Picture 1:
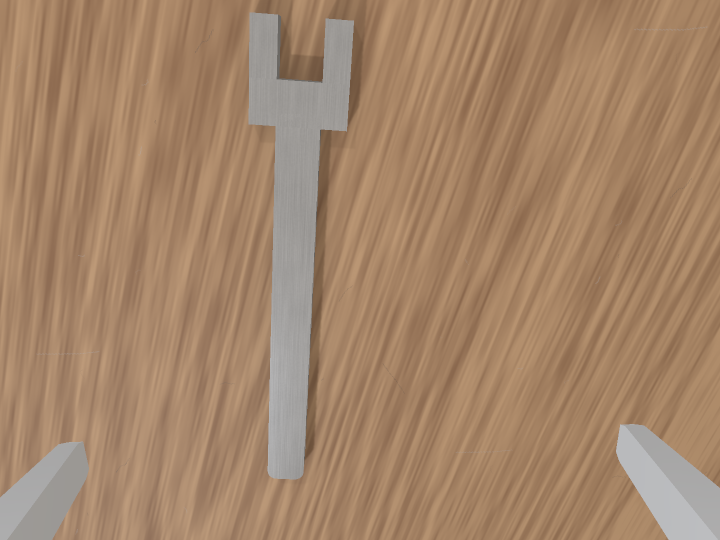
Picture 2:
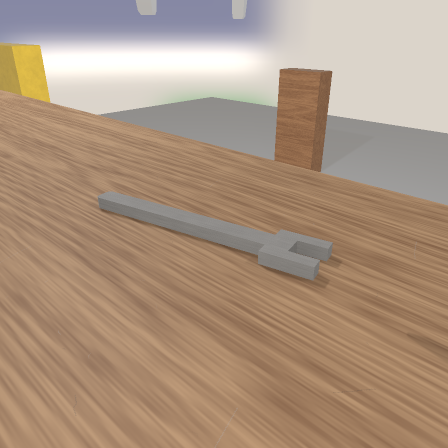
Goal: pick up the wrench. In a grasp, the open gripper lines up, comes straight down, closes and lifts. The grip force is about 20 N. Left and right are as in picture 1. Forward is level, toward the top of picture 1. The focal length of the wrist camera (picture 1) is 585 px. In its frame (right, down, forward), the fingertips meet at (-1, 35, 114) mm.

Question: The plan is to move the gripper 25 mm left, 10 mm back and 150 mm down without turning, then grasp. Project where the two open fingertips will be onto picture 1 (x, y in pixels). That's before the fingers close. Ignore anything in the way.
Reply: (174, 255) and (410, 249)

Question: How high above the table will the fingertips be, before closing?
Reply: 7 mm

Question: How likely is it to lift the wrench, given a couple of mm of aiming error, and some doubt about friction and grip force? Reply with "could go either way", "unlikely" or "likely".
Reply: likely

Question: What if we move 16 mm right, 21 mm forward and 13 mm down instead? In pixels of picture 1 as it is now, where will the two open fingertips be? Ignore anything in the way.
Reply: (174, 327) and (683, 313)

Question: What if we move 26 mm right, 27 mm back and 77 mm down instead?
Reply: (272, 372) and (580, 363)
